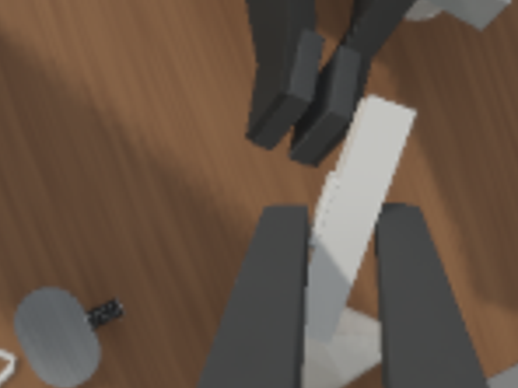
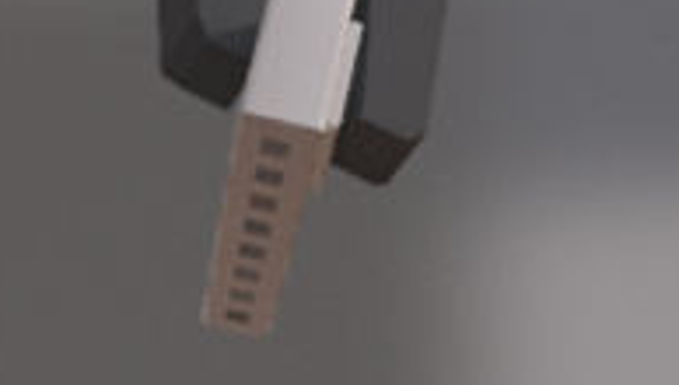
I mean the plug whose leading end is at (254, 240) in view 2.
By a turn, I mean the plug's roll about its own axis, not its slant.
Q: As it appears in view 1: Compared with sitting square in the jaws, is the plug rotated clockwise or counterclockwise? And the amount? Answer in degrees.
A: Clockwise, 20°
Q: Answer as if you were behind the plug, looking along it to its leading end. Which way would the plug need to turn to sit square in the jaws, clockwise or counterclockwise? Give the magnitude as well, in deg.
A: Counterclockwise, 20°
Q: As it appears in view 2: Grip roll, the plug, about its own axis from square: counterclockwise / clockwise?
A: Counterclockwise
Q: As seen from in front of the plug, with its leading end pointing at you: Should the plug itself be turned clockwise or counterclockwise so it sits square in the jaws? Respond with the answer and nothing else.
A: Clockwise
